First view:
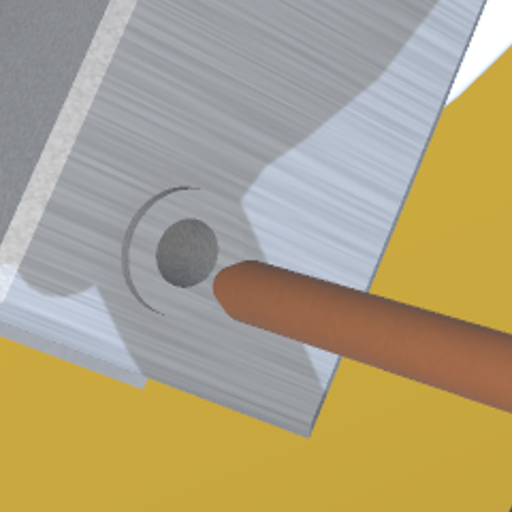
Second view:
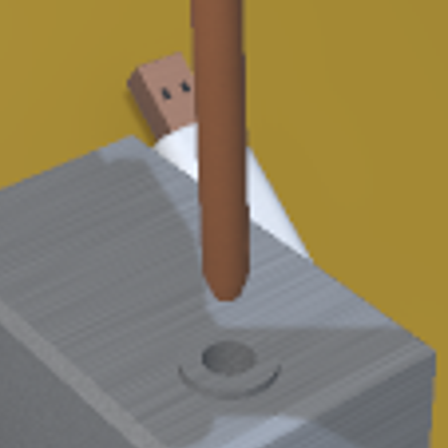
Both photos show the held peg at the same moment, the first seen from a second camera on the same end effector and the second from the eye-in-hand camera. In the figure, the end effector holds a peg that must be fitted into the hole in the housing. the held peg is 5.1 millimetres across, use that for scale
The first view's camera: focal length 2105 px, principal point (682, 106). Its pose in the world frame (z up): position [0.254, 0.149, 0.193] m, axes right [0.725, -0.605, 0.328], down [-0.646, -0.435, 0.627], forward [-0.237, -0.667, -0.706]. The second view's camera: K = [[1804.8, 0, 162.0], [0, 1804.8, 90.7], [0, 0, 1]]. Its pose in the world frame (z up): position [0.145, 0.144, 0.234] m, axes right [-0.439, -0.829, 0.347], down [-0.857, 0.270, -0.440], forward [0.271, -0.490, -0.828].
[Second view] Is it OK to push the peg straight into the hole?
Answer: Not yet. Tilt the peg's tail end 2 deg farther from the camera, pivoting on its tip. Move the peg 2.4 mm farther from the camera. Then push it straight in.
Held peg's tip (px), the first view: (230, 285)
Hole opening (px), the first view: (187, 253)
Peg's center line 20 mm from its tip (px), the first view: (358, 325)
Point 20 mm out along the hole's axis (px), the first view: (314, 289)
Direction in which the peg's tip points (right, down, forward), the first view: [-0.64, -0.09, 0.76]
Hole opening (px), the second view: (228, 358)
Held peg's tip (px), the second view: (227, 292)
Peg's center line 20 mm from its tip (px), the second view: (221, 137)
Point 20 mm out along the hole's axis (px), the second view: (228, 209)
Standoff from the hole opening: 11.0 mm
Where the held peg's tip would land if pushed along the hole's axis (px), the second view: (227, 372)
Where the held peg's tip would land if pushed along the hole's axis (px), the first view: (163, 265)
